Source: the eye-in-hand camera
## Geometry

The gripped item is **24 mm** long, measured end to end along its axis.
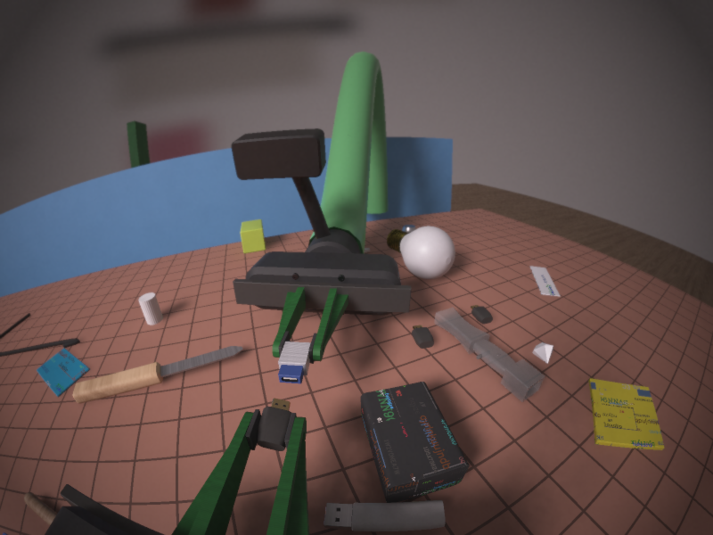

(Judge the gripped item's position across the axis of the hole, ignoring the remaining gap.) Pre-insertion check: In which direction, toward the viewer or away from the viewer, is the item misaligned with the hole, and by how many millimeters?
Away from the viewer, 1.3 mm
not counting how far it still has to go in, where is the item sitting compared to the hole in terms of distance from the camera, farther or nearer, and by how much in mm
farther, 1.3 mm
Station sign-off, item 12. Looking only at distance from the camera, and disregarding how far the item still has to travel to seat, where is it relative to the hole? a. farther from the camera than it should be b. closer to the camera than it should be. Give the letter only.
a
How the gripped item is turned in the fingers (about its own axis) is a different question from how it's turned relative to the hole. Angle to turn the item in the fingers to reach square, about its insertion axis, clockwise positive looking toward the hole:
-13°
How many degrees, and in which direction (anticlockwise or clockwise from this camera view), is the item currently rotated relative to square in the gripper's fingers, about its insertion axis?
13°, clockwise
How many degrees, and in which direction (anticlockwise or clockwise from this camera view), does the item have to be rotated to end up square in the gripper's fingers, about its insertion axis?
13°, anticlockwise
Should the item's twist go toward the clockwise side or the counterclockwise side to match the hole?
counterclockwise
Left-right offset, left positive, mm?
0.9 mm
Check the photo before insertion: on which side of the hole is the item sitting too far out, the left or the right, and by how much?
The left, 0.9 mm
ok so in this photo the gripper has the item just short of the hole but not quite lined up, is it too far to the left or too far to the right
too far to the left
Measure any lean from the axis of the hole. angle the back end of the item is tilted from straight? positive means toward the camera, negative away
-5°
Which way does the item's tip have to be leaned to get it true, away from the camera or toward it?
Away
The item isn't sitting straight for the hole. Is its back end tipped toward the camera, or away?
Away
